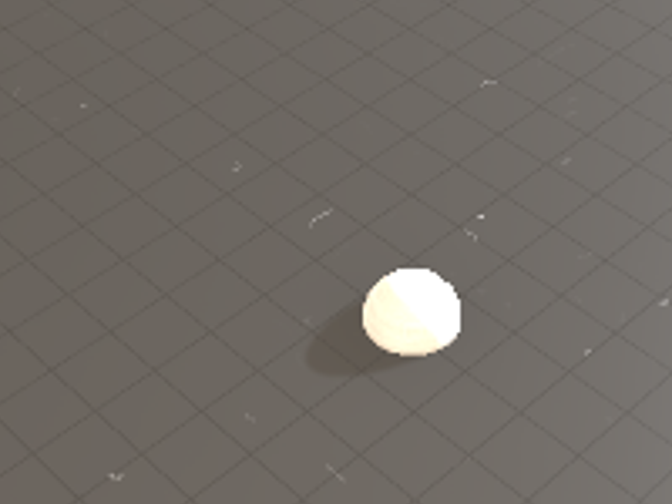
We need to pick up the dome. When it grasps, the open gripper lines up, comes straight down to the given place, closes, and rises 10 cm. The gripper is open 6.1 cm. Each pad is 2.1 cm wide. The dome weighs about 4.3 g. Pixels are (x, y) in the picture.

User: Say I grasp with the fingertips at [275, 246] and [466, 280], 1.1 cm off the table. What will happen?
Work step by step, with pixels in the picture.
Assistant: Way in: clear.
The fingers overlap it by 0.5 cm from their tips.
They meet a corner or a slope.
That's too steep for friction to hold.
Answer: It slips out of the fingers as they lift.
